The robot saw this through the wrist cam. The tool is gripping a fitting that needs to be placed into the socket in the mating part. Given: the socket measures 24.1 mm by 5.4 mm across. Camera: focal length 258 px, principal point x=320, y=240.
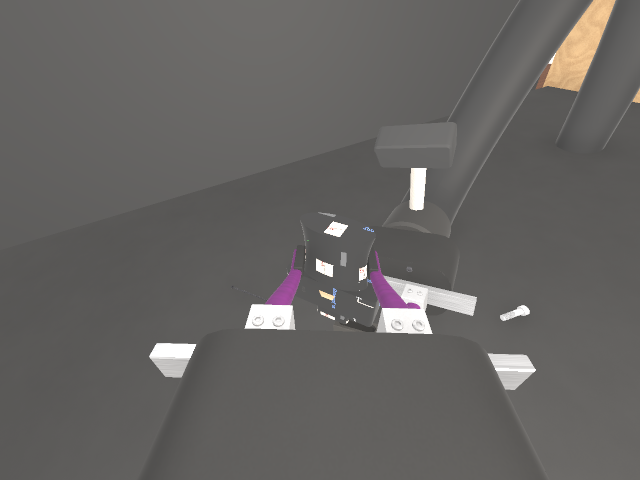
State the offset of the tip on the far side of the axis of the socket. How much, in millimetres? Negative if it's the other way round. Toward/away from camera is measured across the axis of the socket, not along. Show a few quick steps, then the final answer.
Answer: Tip at x=332, y=315, socket at x=356, y=324
Gap along the axis ≈ 3.3 mm
Pushed straight in, it lands at x=332, y=319
Its miss has a component of 7.3 px away from the camera
Scale that way ≈ 1.08 px/mm
Offset = 7.3 / 1.08 = 6.8 mm
Final answer: 6.8
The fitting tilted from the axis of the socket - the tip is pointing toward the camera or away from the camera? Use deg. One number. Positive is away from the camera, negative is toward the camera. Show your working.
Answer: If it were straight, the fitting would be seen about 46° from end-on
It's seen about 35° from end-on
Its back end leans 46 - 35 = 11° toward the camera, so its tip points away from the camera
Final answer: 11
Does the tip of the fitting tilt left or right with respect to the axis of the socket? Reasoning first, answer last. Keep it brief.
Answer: Tip at x=332, y=315
50 mm back along its center line: x=334, y=263
If it were straight, that would be at x=324, y=254
The difference has a component of 9.4 px right
At about 1.68 px/mm, that's 9.4 / 1.68 = 5.6 mm
Its back end leans asin(5.6 / 50) = 6° that way, so its tip points left
Final answer: left
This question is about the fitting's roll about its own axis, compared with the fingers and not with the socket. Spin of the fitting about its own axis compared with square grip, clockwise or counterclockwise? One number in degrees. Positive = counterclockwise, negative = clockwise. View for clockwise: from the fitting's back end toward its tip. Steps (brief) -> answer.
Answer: Across its tip, its midline runs from x=318, y=309 to x=347, y=322
Square in the fingers, that would run from x=316, y=315 to x=348, y=316
So it's rolled about 25° clockwise
Final answer: -25
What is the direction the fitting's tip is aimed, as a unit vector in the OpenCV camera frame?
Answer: [0.00, 0.79, 0.62]
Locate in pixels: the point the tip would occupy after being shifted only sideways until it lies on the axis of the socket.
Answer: x=356, y=321
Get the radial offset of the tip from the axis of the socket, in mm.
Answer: 17.6
